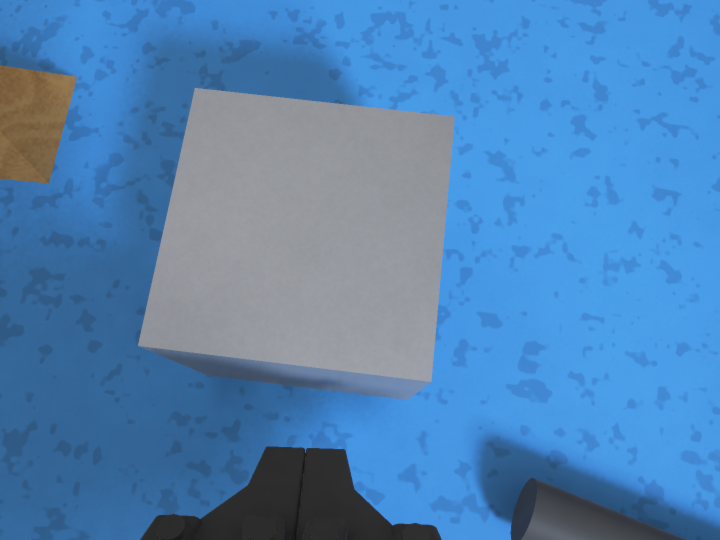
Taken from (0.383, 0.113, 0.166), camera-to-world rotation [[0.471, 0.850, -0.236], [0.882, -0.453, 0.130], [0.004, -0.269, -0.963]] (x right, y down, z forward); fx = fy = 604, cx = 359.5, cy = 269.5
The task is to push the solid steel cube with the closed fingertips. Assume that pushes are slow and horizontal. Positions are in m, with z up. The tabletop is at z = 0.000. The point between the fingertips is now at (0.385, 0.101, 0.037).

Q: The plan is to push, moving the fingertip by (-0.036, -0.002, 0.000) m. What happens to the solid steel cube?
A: It slides, and turns clockwise by about 20° (seen from above).
